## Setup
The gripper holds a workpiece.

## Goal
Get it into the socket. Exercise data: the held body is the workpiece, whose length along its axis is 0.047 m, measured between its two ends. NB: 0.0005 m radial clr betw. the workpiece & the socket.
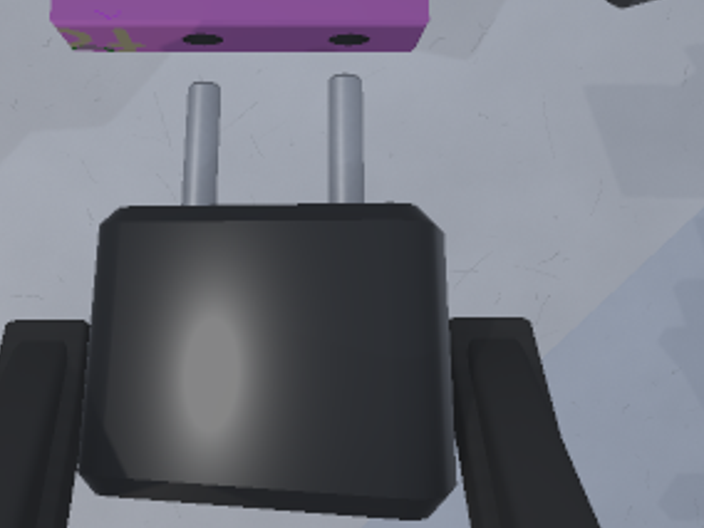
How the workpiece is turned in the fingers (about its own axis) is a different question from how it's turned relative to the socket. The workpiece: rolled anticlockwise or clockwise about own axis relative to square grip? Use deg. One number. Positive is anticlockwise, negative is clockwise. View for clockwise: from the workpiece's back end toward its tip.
15
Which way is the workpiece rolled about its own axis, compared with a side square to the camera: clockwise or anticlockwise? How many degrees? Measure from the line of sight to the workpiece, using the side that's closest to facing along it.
anticlockwise, 16°
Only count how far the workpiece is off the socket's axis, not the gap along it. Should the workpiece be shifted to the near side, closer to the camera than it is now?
Yes
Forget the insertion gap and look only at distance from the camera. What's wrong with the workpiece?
Too far from the camera.
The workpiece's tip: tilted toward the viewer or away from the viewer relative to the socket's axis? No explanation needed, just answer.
away
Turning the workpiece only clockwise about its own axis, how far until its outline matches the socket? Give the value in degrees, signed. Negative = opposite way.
15
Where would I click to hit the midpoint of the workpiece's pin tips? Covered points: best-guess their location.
[273, 80]
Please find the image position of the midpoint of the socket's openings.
[275, 39]
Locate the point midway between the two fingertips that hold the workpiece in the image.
[267, 335]
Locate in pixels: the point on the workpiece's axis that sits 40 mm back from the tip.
[266, 423]
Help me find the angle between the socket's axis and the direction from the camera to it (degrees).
74°
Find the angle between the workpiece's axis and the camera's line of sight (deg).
75°
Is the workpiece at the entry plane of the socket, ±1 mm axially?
no
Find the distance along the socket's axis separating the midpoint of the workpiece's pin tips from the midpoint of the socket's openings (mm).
4.8 mm
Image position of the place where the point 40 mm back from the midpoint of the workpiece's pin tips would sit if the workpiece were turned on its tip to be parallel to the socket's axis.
[273, 422]
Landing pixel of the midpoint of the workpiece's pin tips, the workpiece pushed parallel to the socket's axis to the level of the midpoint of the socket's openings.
[273, 45]
